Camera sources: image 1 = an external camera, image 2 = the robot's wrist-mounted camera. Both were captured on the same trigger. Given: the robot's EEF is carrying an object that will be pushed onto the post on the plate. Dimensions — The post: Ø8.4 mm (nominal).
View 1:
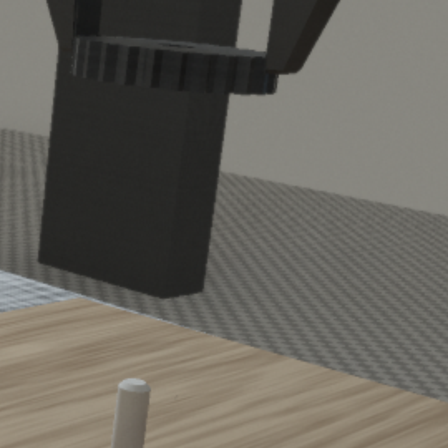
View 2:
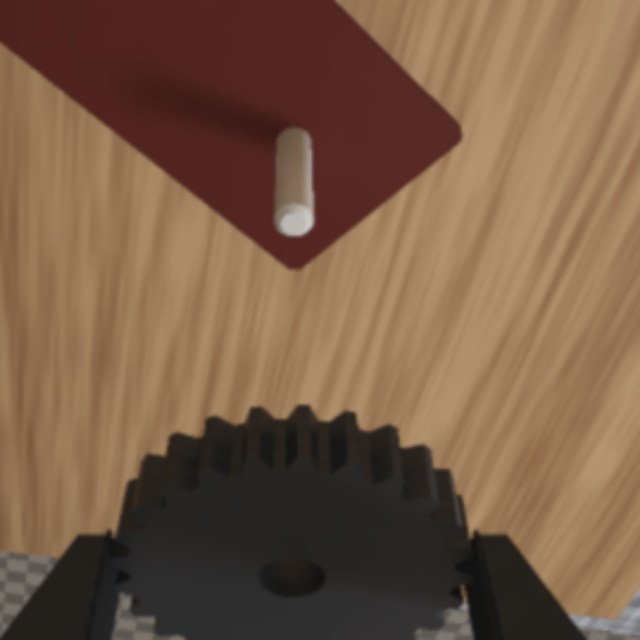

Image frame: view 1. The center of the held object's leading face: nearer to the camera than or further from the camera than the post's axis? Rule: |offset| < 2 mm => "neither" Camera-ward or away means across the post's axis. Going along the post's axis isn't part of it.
neither
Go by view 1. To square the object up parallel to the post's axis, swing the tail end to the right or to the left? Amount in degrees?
1° left
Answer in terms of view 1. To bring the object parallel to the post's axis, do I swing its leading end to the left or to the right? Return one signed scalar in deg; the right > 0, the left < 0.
1
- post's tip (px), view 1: [135, 381]
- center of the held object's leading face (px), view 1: [172, 82]
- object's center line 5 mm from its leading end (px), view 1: [175, 61]
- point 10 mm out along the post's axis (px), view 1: [139, 344]
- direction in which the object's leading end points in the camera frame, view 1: [-0.08, 0.96, 0.28]
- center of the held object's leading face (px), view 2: [292, 524]
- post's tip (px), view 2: [293, 223]
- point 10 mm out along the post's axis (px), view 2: [293, 251]
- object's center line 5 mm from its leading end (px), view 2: [292, 554]
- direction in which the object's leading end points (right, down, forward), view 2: [0.01, -0.59, 0.81]
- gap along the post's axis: 75.9 mm
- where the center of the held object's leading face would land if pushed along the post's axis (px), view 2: [293, 225]
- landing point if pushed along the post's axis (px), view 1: [135, 381]
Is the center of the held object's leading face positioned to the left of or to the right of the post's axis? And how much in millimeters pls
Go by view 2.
0.0 mm
